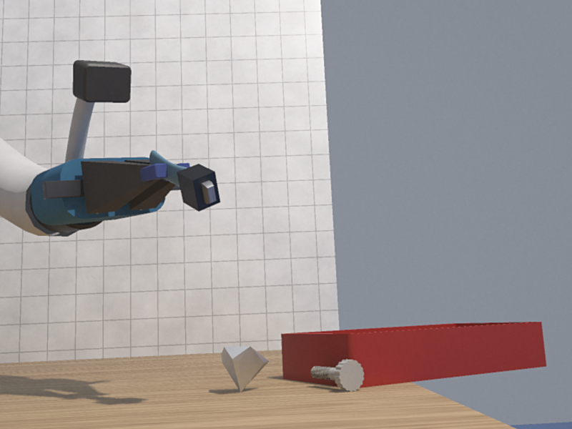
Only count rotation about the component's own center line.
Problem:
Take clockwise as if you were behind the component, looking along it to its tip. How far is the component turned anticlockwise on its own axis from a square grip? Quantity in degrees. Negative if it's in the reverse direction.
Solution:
-18

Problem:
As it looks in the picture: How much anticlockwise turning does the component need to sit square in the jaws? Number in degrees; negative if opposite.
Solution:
-18

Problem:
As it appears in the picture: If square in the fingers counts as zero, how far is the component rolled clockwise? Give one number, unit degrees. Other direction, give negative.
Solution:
-18
